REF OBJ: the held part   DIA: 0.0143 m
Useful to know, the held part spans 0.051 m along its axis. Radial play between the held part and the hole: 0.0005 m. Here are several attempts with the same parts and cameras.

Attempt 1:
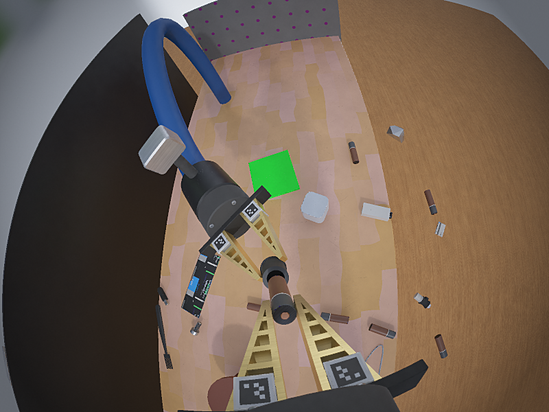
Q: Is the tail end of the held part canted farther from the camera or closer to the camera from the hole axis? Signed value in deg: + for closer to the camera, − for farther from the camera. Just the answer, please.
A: 0

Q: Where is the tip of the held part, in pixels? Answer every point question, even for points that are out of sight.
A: [277, 283]

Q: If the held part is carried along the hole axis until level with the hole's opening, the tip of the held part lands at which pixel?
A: [275, 278]

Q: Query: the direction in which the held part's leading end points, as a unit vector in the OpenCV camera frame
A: [-0.08, -0.04, 1.00]

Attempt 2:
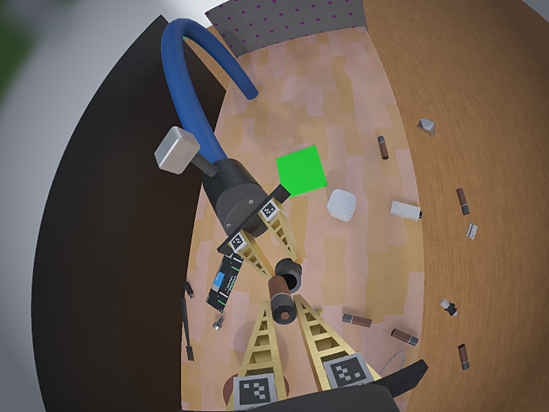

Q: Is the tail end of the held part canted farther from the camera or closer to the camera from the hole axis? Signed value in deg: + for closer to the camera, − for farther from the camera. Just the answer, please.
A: 2

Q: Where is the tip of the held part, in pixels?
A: [277, 283]

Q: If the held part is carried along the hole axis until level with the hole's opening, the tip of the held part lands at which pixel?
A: [277, 280]

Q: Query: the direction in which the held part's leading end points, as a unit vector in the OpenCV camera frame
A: [-0.08, -0.04, 1.00]

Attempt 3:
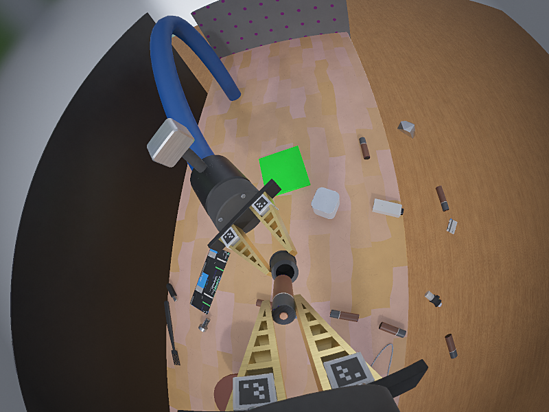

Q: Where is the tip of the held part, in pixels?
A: [282, 282]

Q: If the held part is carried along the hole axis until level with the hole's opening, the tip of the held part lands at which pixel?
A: [282, 279]

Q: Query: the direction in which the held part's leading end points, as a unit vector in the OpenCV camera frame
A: [0.03, -0.05, 1.00]

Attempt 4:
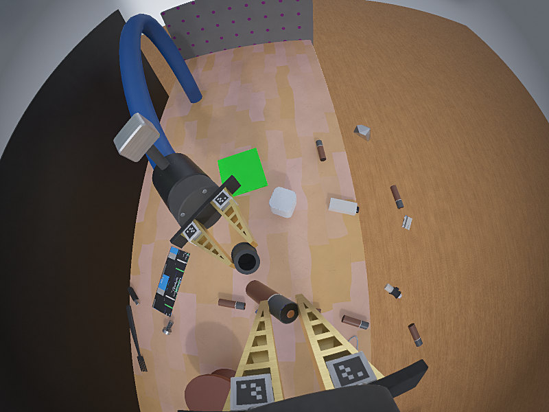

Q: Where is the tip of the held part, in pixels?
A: [254, 288]

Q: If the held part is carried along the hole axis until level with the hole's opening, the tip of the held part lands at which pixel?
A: [250, 279]

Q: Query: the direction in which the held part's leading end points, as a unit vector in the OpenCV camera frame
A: [-0.49, 0.02, 0.87]
